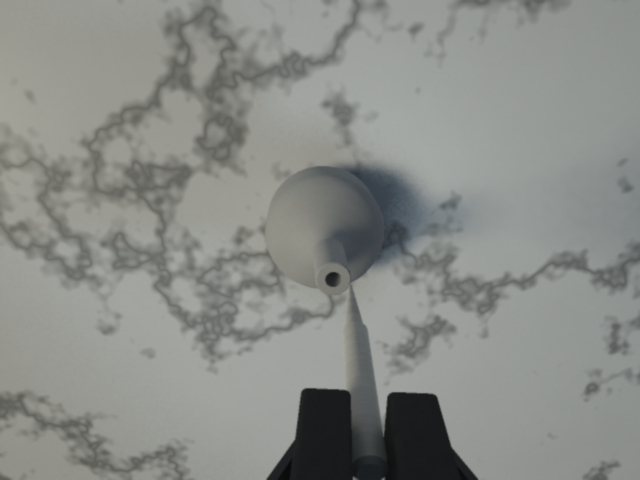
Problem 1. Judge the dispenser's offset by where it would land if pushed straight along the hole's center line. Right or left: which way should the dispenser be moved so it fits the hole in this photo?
left

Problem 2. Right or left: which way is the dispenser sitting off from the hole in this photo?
right

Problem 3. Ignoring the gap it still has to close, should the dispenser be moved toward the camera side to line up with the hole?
No

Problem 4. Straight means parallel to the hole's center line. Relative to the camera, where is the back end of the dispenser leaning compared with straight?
Away from the camera

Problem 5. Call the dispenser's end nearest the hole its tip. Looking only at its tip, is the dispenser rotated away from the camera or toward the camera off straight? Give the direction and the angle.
Toward the camera, 3°

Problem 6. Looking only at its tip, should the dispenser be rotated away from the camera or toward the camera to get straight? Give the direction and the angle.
Away from the camera, 3°

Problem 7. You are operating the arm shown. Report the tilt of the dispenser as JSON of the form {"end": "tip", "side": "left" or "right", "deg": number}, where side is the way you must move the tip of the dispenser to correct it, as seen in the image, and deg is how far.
{"end": "tip", "side": "left", "deg": 4}

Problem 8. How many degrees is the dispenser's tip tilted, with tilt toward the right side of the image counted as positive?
4°

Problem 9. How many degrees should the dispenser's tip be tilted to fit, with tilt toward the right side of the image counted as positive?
-4°
